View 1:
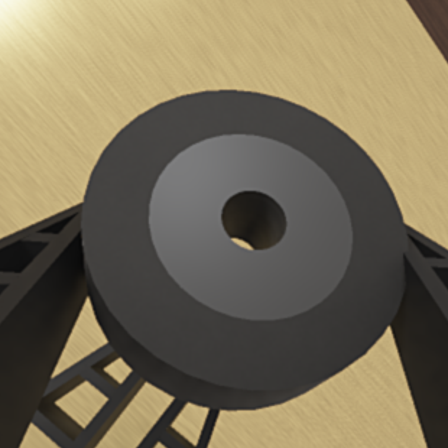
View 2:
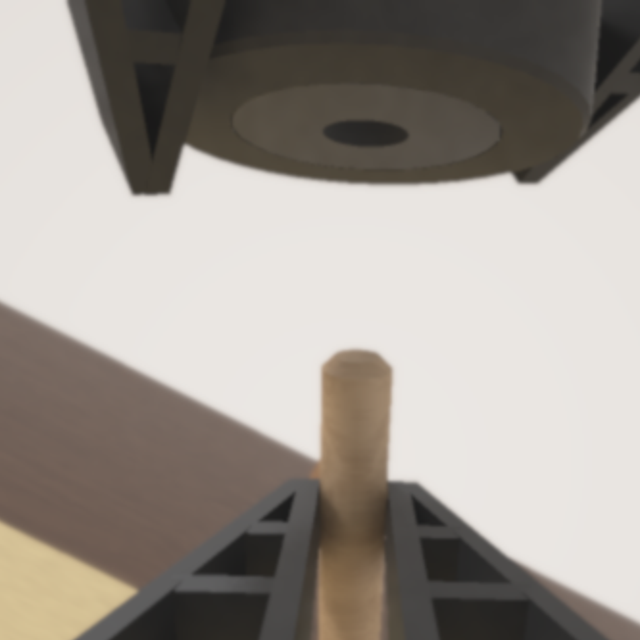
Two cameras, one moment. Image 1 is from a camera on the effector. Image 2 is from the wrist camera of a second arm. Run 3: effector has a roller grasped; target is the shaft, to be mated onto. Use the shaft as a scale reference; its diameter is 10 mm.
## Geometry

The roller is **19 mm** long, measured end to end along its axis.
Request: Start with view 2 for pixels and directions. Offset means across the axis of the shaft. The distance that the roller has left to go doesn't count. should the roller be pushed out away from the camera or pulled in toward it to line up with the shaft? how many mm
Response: pulled in toward the camera, 5.0 mm

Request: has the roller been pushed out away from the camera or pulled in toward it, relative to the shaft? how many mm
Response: pushed out away from the camera, 5.0 mm

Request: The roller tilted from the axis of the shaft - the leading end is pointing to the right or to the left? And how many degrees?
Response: 1° left

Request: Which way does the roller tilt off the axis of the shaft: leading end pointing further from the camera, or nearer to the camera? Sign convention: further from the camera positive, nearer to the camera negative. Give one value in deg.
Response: -17

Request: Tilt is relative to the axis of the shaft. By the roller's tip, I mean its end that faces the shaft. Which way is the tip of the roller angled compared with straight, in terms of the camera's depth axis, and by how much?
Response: Toward the camera, 17°

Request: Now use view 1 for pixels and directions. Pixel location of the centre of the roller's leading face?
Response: [232, 263]

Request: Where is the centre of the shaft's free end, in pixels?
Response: [219, 300]

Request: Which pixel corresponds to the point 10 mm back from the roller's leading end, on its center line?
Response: [243, 241]

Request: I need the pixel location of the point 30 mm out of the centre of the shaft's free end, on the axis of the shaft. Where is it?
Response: [214, 281]

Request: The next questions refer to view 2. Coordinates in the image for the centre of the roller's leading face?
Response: [365, 134]

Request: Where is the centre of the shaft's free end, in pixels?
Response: [357, 355]

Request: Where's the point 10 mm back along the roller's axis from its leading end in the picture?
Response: [369, 50]

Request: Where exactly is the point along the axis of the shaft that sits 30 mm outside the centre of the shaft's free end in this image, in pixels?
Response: [364, 112]

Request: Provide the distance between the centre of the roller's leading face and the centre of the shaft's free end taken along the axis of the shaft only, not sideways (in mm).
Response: 27.5

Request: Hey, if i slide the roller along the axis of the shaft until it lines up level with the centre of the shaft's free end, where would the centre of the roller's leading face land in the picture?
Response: [359, 345]

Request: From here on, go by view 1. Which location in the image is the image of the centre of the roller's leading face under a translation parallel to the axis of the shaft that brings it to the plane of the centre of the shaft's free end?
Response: [232, 284]
